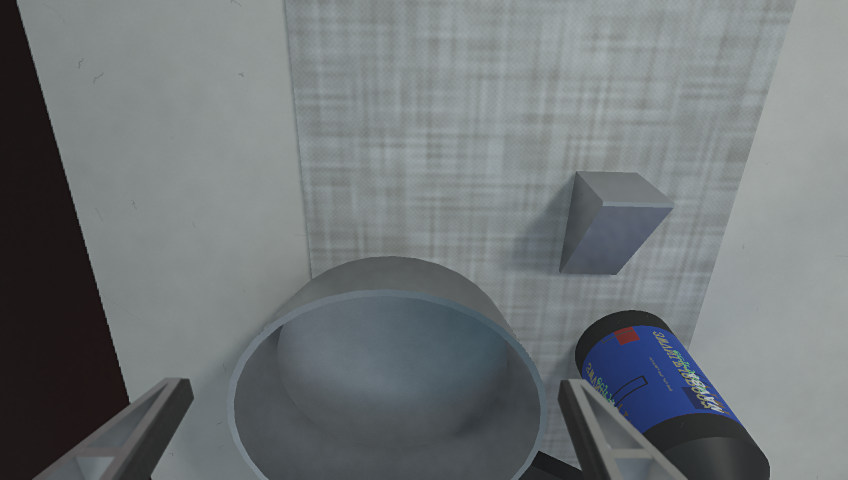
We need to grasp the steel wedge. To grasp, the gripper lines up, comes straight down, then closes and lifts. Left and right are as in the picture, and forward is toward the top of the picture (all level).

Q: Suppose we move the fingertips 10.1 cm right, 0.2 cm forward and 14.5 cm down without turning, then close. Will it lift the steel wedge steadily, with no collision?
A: No
